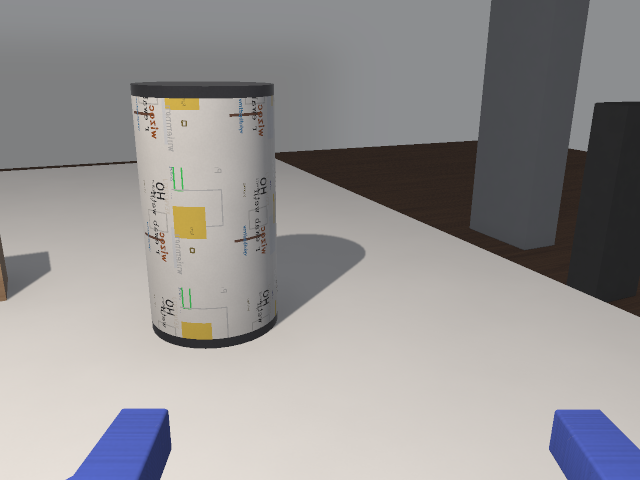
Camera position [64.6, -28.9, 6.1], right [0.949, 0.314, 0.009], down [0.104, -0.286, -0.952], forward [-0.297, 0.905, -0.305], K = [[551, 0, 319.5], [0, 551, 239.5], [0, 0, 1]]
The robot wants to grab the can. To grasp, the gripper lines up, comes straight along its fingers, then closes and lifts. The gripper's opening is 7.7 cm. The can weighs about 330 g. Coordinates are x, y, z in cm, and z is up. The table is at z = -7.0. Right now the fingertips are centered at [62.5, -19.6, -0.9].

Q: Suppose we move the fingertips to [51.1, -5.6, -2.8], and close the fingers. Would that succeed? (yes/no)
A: yes
